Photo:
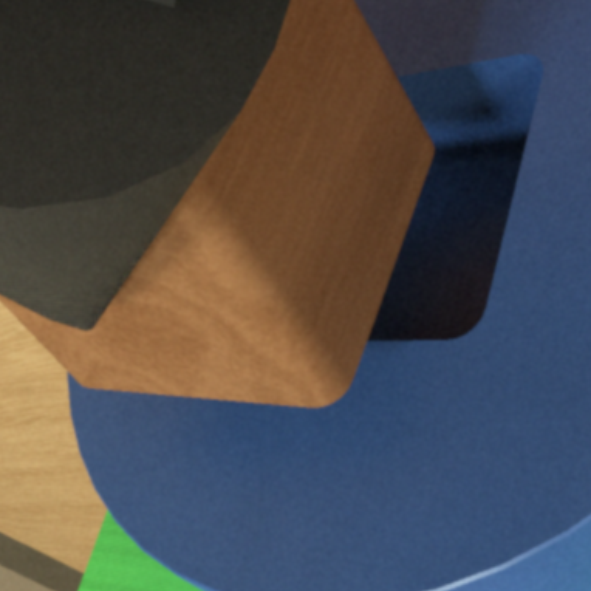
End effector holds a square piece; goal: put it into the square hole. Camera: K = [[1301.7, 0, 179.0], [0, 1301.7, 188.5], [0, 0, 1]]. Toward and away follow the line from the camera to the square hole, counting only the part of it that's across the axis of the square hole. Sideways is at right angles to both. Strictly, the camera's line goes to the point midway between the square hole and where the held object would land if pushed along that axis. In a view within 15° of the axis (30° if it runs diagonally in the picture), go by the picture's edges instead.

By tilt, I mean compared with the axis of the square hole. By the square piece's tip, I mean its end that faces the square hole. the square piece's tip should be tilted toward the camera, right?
yes

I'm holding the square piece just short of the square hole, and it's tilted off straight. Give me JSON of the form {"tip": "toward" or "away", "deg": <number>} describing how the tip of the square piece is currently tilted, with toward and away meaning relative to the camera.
{"tip": "away", "deg": 2}

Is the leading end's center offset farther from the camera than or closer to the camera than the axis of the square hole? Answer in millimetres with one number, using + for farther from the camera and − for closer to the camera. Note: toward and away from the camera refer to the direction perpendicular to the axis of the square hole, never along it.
+0.6

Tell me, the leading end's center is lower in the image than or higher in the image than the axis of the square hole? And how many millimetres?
Lower, 15.9 mm

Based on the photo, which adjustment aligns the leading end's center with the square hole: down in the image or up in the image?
Up

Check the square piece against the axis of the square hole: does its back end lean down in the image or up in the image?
Up
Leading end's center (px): (252, 260)
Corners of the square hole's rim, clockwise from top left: (293, 95), (549, 49), (478, 339), (207, 343)
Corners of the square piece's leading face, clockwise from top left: (183, 147), (441, 132), (342, 410), (66, 386)
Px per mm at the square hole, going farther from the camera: 5.3
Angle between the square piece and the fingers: 38°
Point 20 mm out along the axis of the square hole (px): (283, 110)
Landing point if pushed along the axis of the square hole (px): (285, 289)
